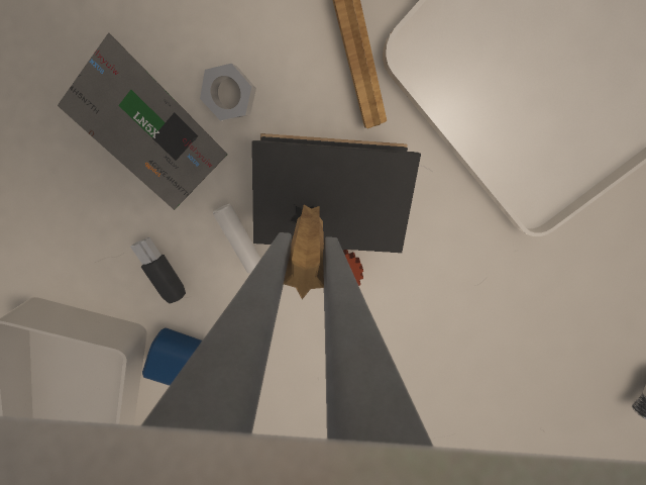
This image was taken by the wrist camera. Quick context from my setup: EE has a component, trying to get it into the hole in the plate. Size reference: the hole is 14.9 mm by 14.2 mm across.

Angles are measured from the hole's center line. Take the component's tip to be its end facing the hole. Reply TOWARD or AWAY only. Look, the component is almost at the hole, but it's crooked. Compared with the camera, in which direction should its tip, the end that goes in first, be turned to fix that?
TOWARD
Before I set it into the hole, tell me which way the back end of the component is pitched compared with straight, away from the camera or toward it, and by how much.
Toward the camera by 3.6°
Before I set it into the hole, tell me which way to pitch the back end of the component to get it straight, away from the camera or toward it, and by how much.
Away from the camera by 3.6°
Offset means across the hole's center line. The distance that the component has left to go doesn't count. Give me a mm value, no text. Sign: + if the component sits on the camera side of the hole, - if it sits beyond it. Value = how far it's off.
2.9
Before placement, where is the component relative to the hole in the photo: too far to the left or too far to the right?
It's too far to the right.
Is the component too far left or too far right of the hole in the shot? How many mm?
Right, 3.9 mm
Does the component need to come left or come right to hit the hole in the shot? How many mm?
Left, 3.9 mm
